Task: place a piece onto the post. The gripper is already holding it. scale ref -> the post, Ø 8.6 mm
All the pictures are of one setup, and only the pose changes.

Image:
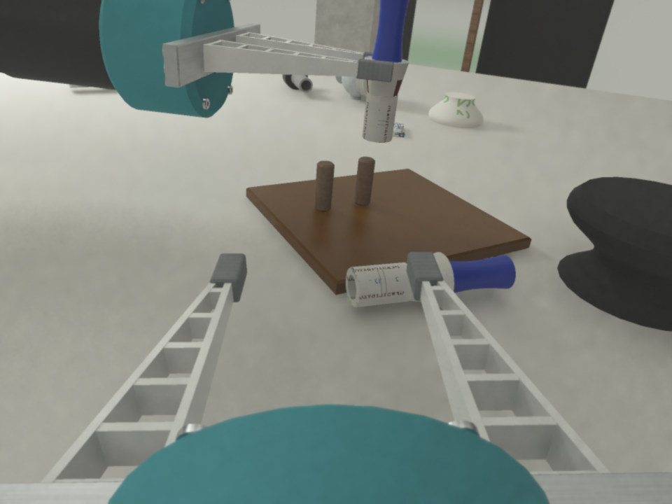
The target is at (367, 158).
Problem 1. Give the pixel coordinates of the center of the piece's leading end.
(377, 138)

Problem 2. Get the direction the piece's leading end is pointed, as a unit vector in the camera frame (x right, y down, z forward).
[-0.08, 0.87, 0.49]

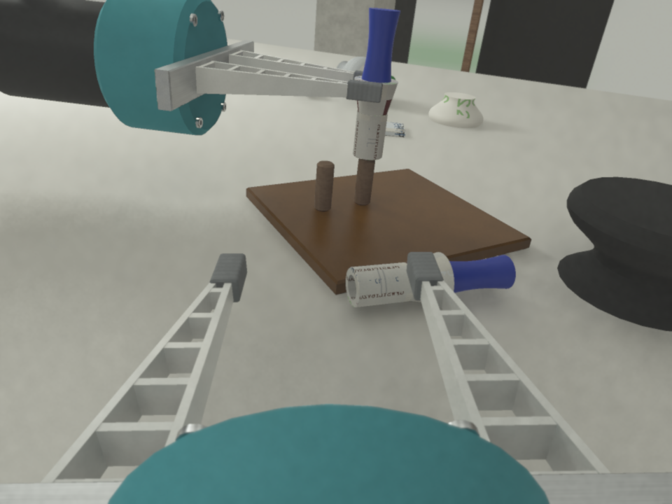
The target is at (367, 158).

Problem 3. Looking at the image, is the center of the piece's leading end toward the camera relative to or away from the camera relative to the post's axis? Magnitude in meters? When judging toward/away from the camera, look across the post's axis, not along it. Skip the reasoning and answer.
0.0000 m

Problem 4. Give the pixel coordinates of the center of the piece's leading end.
(367, 155)

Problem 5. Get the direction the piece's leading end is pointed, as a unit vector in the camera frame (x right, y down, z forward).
[-0.08, 0.87, 0.49]

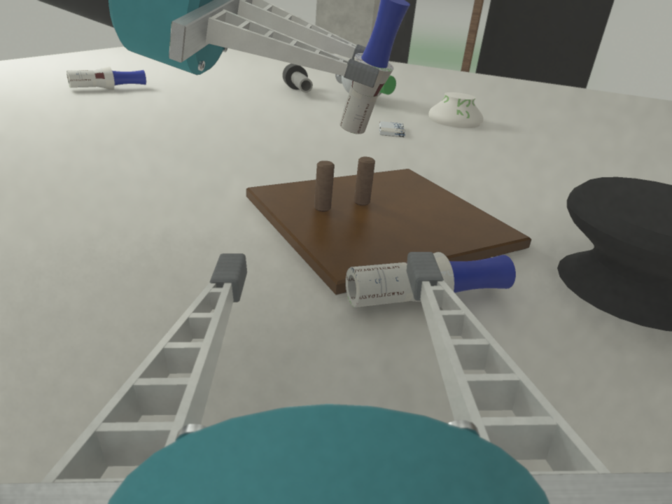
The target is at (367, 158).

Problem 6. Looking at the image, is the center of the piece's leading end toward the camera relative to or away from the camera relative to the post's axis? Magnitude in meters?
Away, 0.0266 m

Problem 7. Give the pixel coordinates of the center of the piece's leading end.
(352, 127)

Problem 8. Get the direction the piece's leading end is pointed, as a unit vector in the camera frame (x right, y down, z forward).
[-0.29, 0.74, 0.61]
